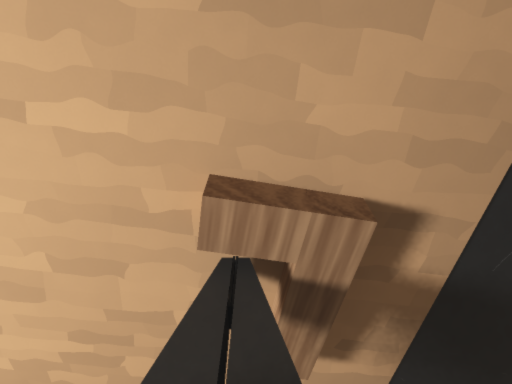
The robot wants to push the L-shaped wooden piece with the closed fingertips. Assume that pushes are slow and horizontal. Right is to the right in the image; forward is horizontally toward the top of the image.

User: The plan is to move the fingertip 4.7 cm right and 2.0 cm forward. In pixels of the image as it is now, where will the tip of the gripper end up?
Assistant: (351, 229)

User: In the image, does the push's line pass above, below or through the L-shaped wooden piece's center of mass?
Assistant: Above it

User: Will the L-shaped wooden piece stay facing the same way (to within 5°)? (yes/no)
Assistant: no
